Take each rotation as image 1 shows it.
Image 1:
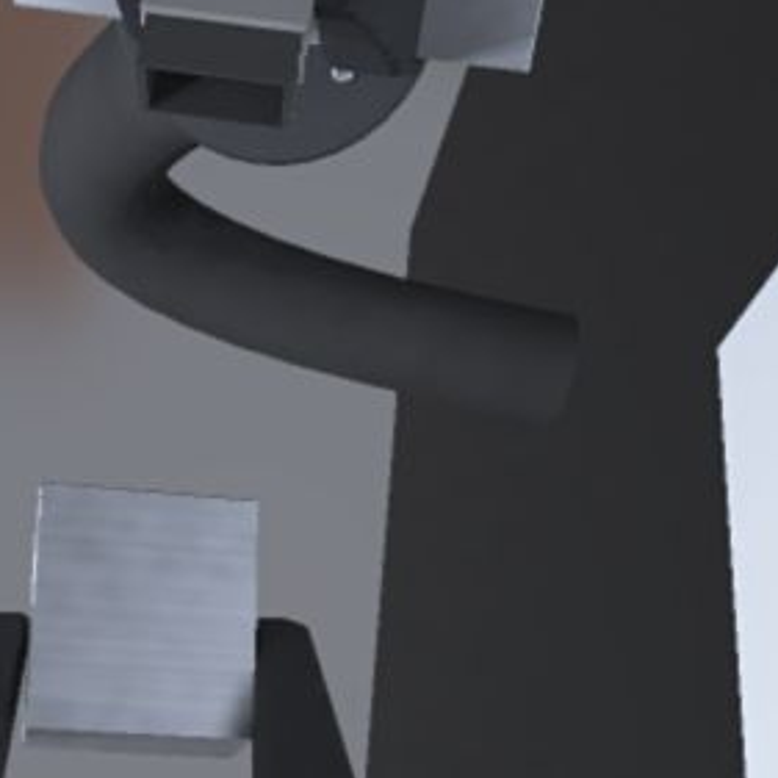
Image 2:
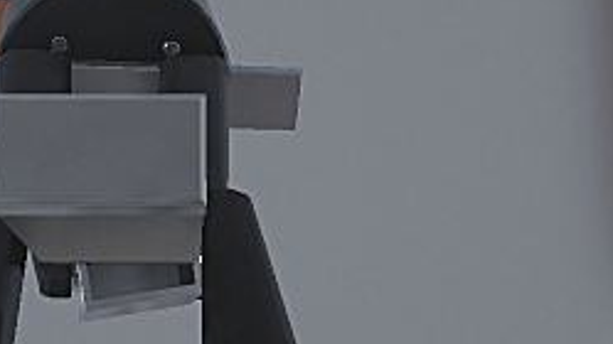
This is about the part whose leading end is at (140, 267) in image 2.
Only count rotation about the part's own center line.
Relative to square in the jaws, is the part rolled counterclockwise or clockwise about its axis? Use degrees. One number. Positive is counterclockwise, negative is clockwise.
-10
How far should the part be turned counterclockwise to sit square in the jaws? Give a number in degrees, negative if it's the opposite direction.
+10
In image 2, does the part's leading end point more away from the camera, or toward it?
Toward
